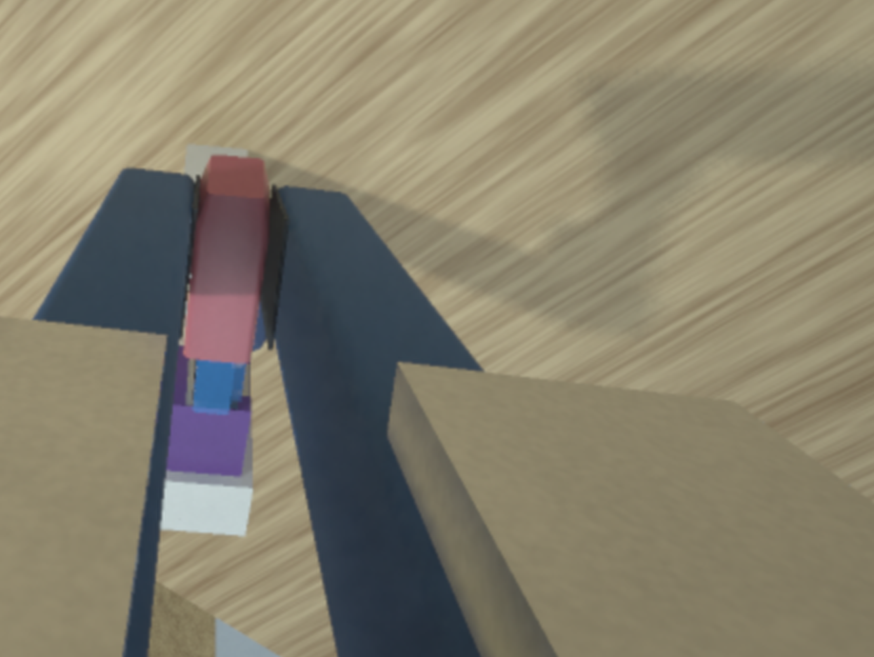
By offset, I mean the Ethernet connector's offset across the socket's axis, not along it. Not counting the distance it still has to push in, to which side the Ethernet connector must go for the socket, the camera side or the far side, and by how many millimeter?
To the far side, 3 mm.

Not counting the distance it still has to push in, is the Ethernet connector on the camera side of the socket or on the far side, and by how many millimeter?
On the camera side, 3 mm.

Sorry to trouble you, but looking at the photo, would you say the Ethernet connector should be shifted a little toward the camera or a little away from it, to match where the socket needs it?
away

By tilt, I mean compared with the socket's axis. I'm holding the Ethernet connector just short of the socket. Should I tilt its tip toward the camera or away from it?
Toward the camera.
